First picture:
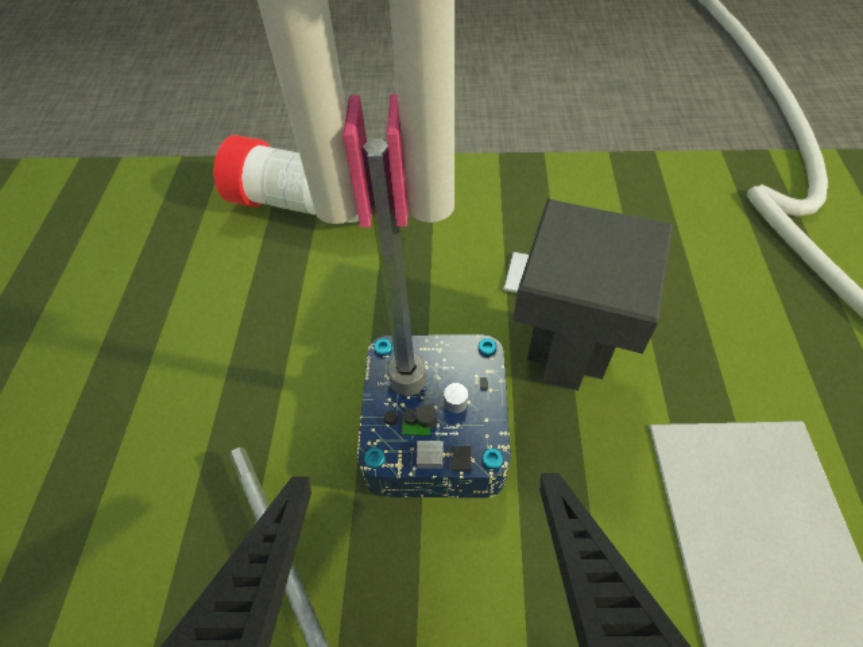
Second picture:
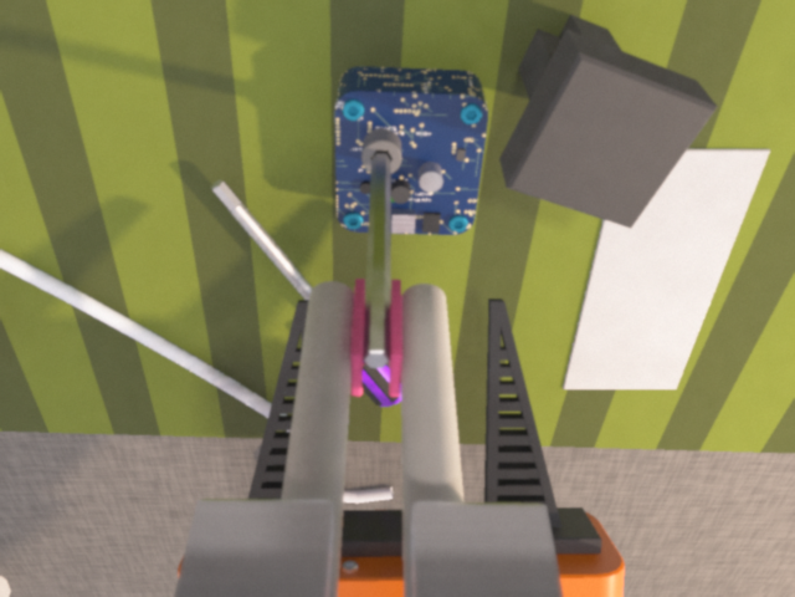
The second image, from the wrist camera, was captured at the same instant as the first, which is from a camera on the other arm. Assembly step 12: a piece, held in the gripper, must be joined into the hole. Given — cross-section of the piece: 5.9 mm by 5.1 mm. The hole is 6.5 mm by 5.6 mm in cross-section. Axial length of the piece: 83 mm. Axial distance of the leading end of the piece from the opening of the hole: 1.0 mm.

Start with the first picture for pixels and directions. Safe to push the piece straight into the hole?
Yes. It's lined up and straight, so push it straight in.
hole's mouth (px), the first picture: (406, 366)
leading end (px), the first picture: (405, 365)
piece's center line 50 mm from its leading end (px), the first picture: (391, 260)
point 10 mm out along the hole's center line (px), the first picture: (404, 349)
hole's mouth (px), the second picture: (381, 158)
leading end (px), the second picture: (381, 161)
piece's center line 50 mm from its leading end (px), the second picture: (378, 263)
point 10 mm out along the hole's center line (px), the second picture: (381, 176)
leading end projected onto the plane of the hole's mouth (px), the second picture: (381, 159)
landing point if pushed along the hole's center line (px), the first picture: (405, 367)
